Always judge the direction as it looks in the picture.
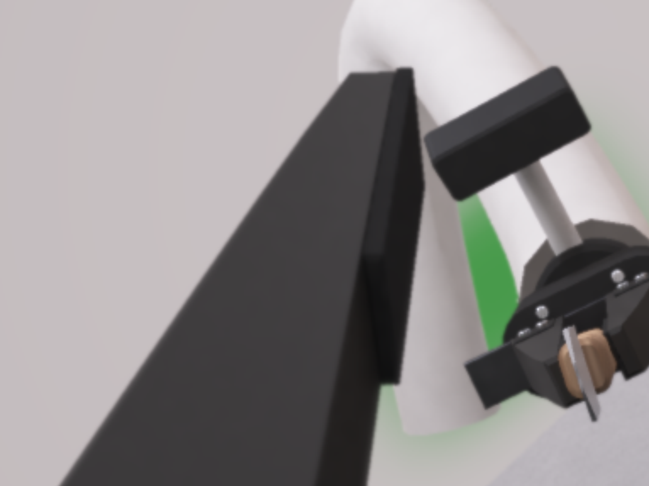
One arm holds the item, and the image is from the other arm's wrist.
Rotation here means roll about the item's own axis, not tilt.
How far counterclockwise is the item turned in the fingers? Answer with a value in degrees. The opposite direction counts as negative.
-7.6

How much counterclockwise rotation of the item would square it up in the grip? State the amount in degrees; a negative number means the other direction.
7.6
